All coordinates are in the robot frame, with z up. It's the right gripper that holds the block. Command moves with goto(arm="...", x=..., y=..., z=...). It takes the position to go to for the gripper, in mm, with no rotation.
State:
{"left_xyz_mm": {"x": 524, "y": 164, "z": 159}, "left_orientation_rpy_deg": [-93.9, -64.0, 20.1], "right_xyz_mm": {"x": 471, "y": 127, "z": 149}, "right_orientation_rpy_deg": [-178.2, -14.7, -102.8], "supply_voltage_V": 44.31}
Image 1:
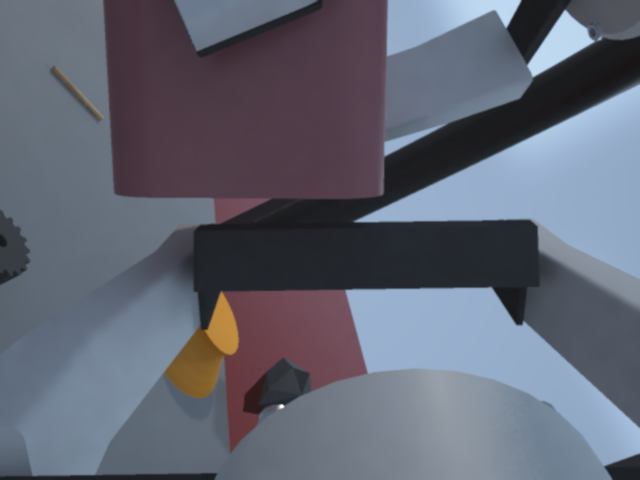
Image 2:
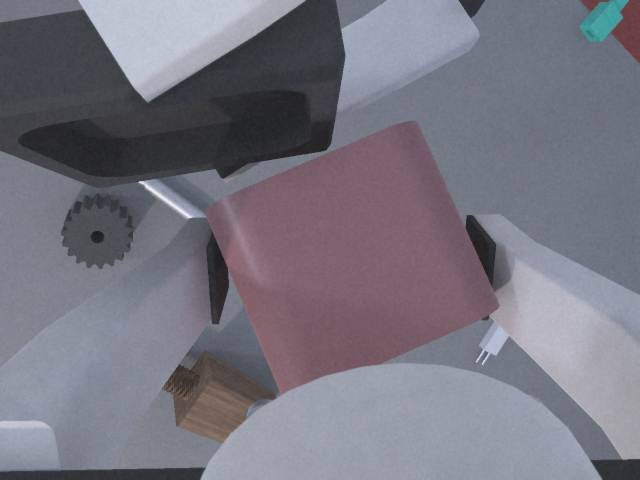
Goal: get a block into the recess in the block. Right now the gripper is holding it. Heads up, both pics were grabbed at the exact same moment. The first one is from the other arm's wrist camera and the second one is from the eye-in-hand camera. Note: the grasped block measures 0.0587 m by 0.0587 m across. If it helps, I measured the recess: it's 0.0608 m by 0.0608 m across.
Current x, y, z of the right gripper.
{"x": 471, "y": 127, "z": 149}
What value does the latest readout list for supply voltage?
44.31 V
